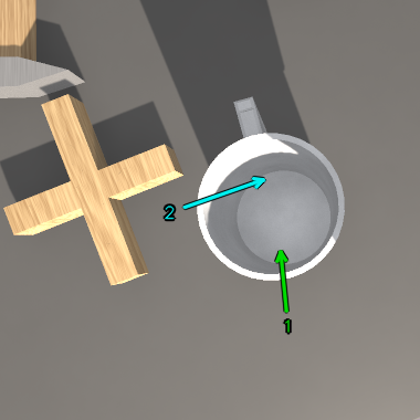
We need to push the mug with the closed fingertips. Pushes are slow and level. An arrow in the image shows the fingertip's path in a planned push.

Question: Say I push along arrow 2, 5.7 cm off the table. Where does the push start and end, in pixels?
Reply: From (184, 207) to (263, 179)

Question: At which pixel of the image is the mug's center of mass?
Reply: (277, 205)

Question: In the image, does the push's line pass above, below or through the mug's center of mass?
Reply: Above it

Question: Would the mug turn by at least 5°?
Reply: Yes.
